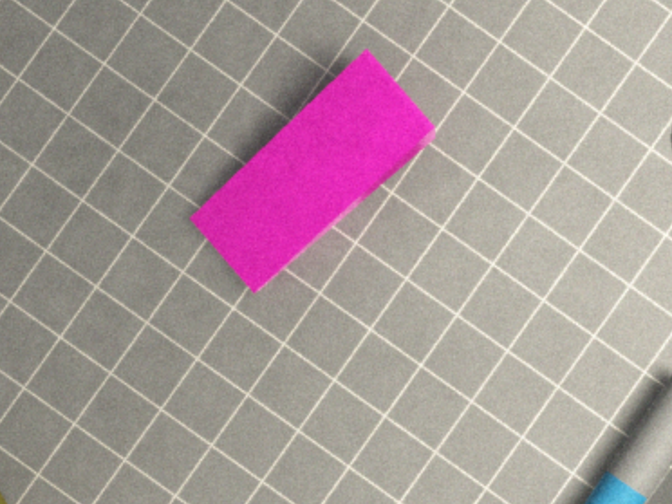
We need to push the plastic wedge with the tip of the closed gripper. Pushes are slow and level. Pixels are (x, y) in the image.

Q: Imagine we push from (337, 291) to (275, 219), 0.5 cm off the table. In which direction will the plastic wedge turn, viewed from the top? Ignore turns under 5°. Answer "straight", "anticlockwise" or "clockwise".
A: clockwise
